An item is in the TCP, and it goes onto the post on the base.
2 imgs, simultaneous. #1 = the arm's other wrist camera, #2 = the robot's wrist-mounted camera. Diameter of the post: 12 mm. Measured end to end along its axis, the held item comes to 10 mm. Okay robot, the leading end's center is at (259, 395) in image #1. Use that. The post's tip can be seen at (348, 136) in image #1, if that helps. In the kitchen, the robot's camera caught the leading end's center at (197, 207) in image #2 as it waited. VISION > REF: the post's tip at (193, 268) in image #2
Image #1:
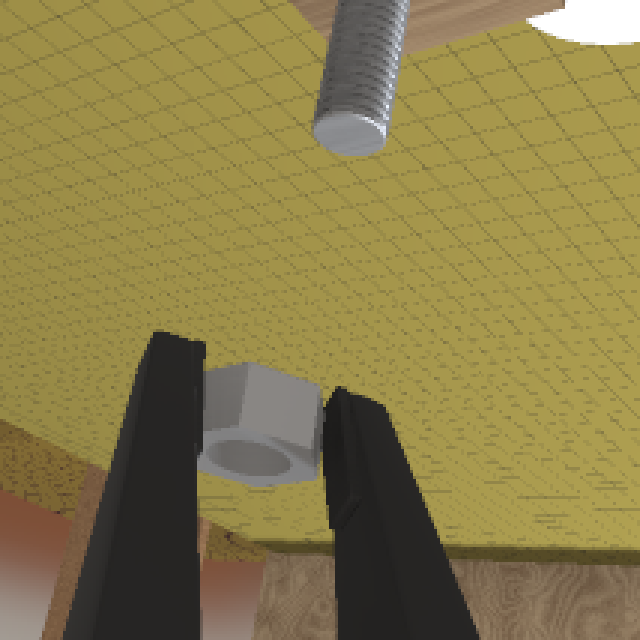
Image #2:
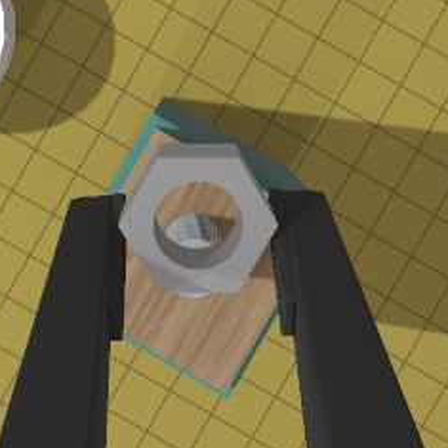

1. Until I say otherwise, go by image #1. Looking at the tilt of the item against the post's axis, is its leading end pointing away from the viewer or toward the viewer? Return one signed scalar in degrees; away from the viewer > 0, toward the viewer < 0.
6
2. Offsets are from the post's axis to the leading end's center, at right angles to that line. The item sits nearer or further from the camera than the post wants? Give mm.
Further, 15.5 mm.
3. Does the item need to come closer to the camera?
Yes.
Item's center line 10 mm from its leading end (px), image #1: (248, 457)
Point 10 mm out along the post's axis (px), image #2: (194, 279)
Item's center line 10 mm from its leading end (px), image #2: (198, 225)
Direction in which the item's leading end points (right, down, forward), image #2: [0.00, -0.13, 0.99]
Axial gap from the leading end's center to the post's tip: 38.3 mm
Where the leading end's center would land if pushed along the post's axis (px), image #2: (194, 178)
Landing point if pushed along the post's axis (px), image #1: (303, 180)
